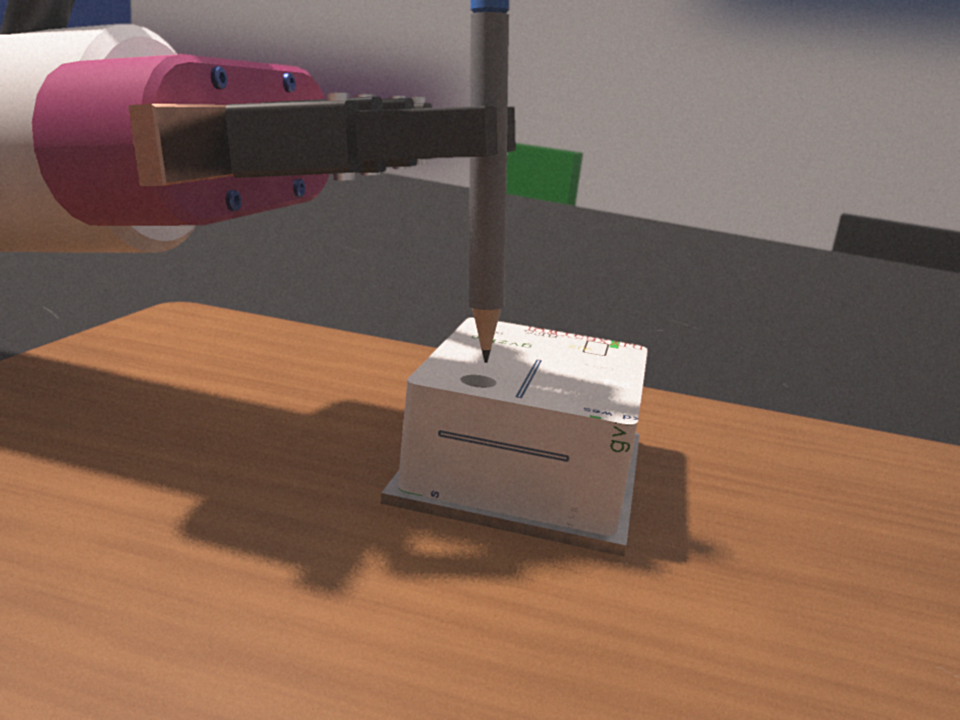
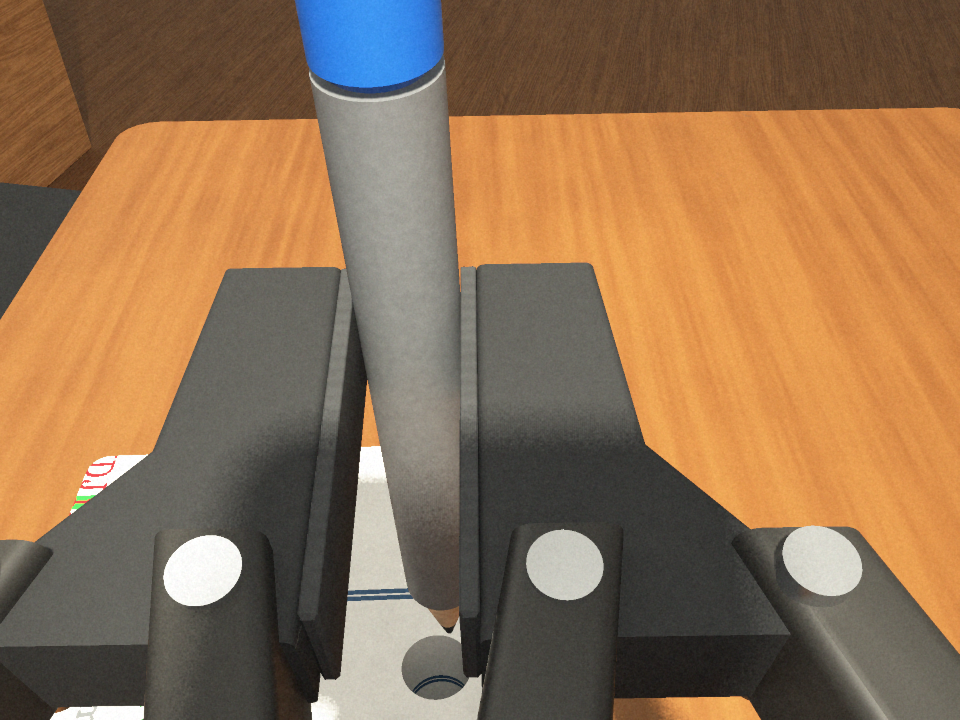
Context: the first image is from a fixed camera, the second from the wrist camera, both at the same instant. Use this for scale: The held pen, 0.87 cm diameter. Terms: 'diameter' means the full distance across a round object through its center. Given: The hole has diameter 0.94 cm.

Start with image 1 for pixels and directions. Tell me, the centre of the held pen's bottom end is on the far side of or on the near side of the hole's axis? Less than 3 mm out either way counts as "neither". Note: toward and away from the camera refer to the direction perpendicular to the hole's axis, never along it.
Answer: neither

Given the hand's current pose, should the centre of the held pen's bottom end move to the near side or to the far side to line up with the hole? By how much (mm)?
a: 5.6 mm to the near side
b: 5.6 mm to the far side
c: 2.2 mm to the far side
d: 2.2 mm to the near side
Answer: c

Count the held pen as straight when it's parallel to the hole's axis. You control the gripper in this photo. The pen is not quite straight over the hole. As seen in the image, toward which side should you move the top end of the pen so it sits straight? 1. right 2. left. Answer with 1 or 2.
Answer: 1

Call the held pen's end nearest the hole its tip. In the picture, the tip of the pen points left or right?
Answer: right

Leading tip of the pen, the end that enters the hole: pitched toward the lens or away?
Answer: Toward the lens

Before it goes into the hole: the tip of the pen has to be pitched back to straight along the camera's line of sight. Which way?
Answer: Away from the lens
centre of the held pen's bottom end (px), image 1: (485, 362)
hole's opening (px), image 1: (478, 381)
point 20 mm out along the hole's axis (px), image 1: (487, 305)
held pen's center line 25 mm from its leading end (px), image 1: (487, 263)
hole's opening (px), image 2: (436, 666)
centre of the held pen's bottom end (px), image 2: (449, 630)
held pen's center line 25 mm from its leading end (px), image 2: (436, 529)
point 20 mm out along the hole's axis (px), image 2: (428, 579)
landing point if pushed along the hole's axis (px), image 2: (450, 654)
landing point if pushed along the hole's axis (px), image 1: (483, 384)

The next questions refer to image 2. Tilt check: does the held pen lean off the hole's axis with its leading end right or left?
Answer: right

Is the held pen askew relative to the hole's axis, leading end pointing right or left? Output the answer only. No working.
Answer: right

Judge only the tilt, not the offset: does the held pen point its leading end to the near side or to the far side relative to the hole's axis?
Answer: far side

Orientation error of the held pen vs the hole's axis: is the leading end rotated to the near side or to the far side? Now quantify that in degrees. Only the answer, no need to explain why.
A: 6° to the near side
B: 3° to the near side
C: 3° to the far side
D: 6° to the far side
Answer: D

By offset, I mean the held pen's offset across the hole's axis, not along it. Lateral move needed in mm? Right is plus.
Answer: -2.1 mm
